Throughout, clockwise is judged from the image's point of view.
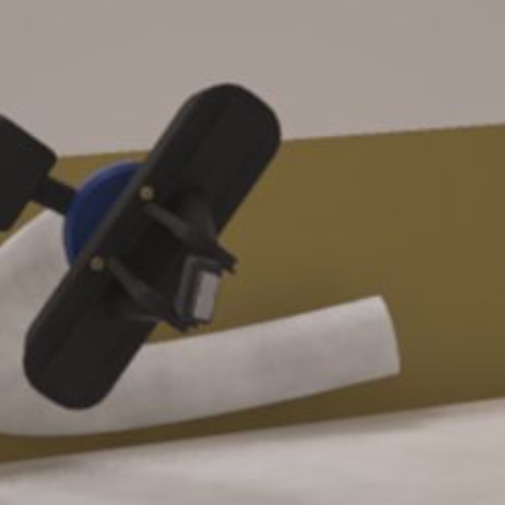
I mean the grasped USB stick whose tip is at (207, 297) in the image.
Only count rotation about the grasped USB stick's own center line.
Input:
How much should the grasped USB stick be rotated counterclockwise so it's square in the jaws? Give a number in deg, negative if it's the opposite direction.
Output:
-22

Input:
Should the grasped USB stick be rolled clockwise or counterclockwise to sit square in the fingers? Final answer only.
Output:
clockwise
